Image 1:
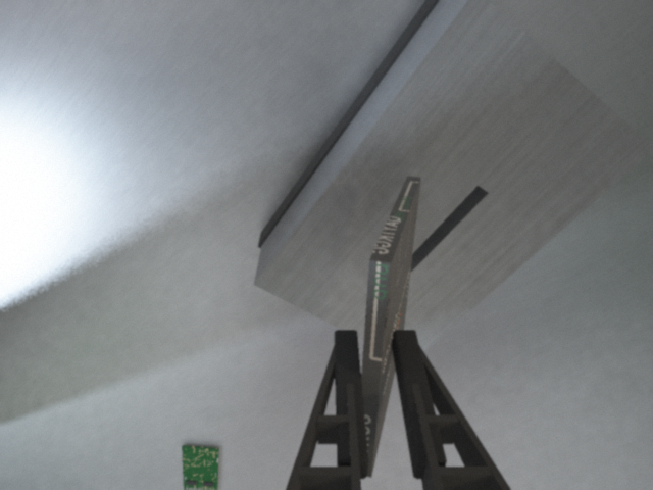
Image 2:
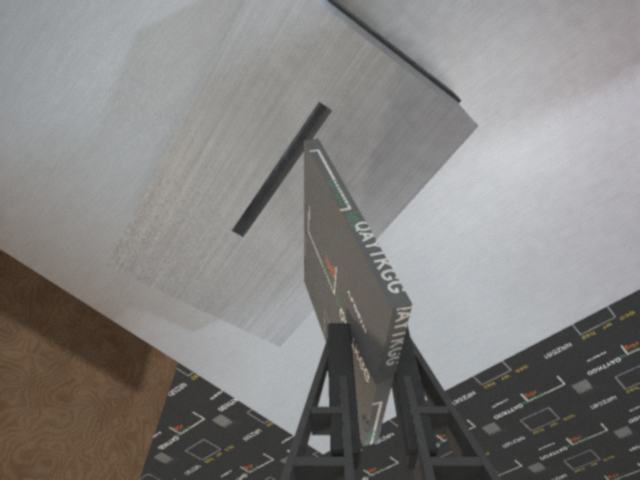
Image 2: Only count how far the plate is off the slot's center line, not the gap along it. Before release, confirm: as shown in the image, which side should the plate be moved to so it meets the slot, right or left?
Left
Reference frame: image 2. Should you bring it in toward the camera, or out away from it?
In toward the camera
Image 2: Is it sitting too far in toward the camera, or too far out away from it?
Too far out away from it
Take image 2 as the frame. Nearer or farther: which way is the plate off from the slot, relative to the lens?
Farther
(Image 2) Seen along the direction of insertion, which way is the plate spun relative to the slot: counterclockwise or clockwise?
It's spun counterclockwise.
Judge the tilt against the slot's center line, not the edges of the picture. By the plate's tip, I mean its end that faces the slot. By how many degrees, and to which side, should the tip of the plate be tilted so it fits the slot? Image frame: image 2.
17.0° to the right
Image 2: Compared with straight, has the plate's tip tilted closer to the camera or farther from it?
Closer to the camera.
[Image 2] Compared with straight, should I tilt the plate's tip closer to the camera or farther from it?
Farther from the camera.
